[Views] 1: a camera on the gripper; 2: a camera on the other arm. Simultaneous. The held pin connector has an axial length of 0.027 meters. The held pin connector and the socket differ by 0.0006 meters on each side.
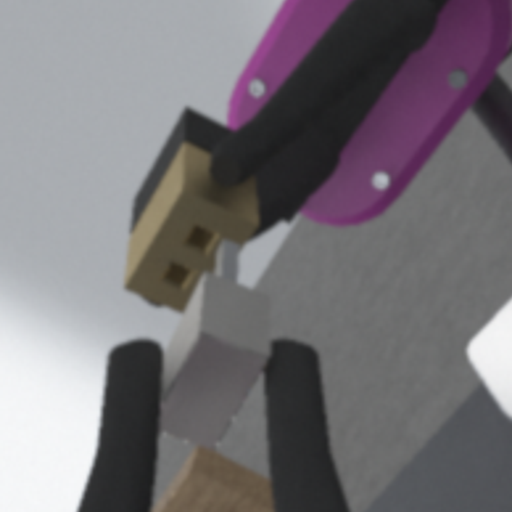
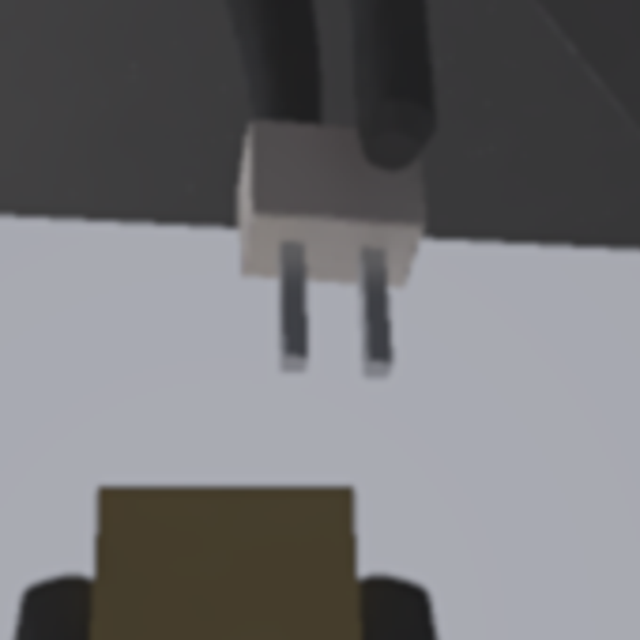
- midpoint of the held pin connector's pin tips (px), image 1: (217, 270)
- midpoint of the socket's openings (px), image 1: (189, 258)
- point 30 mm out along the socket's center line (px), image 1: (185, 383)
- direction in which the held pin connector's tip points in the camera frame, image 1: [0.06, -0.65, 0.76]
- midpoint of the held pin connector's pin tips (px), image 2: (336, 367)
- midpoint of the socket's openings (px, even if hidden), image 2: (225, 522)
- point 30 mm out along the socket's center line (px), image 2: (225, 248)
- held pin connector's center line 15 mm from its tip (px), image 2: (330, 245)
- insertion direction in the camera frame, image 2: [0.00, 0.93, -0.38]
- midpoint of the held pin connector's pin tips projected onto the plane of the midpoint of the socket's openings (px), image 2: (342, 525)
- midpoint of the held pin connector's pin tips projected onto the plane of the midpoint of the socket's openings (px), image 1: (216, 207)
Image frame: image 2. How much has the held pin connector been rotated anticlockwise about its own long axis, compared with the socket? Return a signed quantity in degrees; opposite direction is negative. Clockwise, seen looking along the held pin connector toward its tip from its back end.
6.2
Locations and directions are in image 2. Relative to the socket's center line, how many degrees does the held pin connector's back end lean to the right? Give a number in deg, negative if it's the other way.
-0.3
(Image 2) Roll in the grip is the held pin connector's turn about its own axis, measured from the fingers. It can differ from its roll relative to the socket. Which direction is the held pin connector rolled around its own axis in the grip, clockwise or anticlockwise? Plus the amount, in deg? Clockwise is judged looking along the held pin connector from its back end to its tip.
22.6 deg clockwise
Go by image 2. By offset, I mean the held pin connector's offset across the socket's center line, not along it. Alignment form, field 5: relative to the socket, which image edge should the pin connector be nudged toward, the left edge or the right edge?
Left edge
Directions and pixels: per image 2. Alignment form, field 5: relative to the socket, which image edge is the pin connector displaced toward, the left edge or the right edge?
Right edge
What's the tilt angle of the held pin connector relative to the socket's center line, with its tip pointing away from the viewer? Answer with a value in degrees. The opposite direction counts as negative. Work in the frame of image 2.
-3.5
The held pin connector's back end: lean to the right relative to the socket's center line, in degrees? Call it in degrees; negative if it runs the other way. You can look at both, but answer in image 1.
-3.1
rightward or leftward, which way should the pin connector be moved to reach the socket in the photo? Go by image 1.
leftward
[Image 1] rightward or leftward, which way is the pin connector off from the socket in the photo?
rightward
